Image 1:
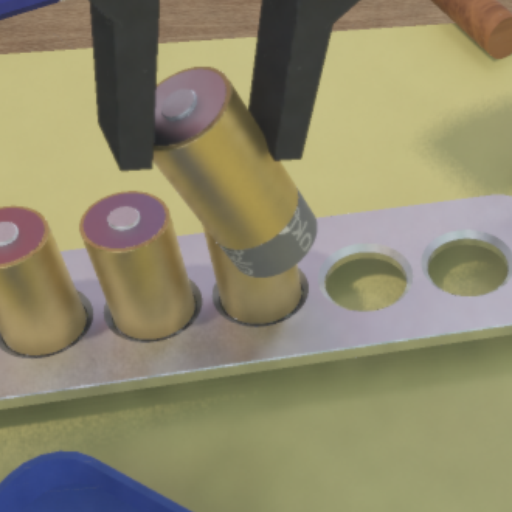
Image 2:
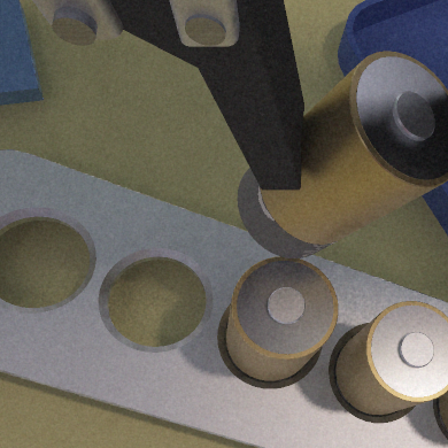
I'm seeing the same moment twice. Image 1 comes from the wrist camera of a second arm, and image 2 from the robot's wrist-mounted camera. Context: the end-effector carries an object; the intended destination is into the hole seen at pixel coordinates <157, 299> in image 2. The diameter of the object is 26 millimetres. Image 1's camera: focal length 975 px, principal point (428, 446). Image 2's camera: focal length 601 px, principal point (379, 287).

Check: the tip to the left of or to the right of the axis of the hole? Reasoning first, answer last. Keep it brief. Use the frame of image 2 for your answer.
Tip at (287, 207), hole at (157, 299)
Gap along the axis ≈ 41.1 mm
Pushed straight in, it lands at (270, 261)
Its miss has a component of 111.2 px right
Scale that way ≈ 3.48 px/mm
Offset = 111.2 / 3.48 = 32.0 mm
Final answer: right
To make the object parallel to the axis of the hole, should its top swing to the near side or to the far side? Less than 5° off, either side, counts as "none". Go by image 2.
none
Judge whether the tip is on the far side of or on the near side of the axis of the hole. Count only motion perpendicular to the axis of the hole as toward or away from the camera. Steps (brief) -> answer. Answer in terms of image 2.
Image 2: tip at (287, 207), hole at (157, 299)
Image 1: tip at (274, 239), hole at (365, 276)
Let g be the gap along the axis, d the offset away from image 2's camera, and s the offset to the right in image 2
s ≈ 32.0 mm
In image 2 it looks 13.6 mm out along the axis: 0.27 g + 0.91 d - 0.31 s = 13.6
In image 1 it looks 11.6 mm out along the axis: 0.71 g - 0.65 d - 0.27 s = 11.6
Solving: g = 41.0 mm, d = 13.7 mm
Final answer: far side
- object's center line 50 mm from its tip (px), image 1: (180, 106)
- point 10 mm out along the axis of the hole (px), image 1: (363, 253)
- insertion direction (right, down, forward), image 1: [0.00, 0.57, 0.82]
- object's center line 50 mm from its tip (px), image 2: (411, 117)
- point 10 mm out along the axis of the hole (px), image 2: (154, 289)
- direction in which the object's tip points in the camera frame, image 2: [-0.57, 0.22, 0.79]
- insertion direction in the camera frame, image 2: [-0.27, 0.28, 0.92]
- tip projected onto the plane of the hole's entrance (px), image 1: (291, 338)
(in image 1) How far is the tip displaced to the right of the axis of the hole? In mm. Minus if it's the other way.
-25.6
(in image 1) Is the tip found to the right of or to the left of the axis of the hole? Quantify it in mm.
left, 25.6 mm
